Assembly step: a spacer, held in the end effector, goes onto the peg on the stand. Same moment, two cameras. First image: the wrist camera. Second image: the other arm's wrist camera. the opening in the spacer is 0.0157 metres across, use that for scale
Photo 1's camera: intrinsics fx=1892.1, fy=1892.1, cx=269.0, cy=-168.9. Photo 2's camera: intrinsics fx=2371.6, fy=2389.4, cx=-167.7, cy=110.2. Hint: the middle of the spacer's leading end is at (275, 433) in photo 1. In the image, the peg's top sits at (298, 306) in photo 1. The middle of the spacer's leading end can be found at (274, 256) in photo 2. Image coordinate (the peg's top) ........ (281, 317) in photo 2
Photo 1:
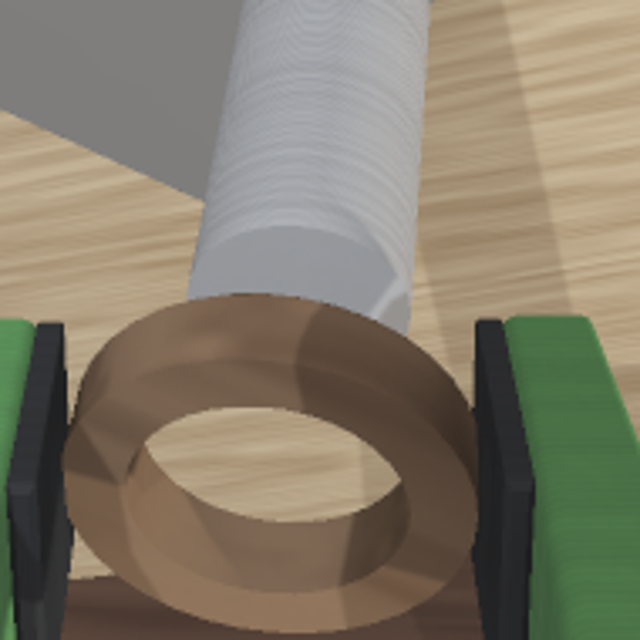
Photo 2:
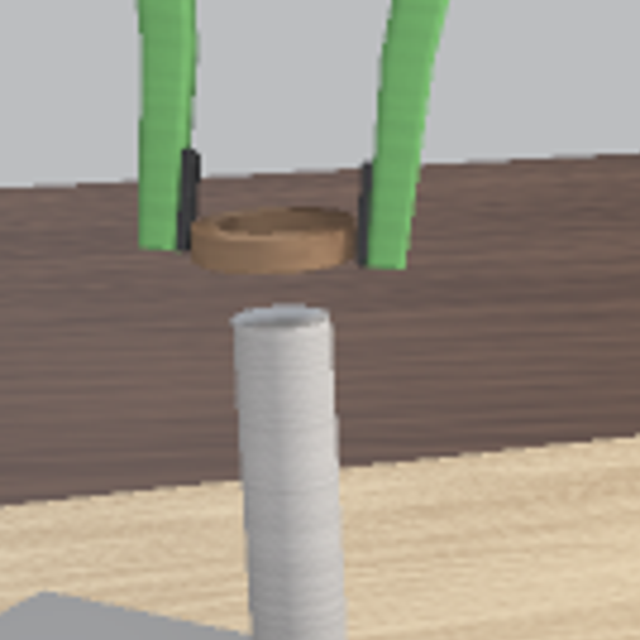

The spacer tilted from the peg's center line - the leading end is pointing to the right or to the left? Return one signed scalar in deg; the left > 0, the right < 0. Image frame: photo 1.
0
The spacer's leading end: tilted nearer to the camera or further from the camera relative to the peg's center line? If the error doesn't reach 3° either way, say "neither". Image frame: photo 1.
neither
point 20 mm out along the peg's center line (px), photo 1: (261, 599)
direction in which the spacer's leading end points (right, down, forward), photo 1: [0.11, -0.54, 0.83]
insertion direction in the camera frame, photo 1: [0.11, -0.55, 0.83]
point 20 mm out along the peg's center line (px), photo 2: (273, 177)
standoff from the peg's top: 9 mm
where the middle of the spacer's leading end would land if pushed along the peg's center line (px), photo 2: (277, 318)
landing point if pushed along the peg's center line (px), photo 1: (291, 314)
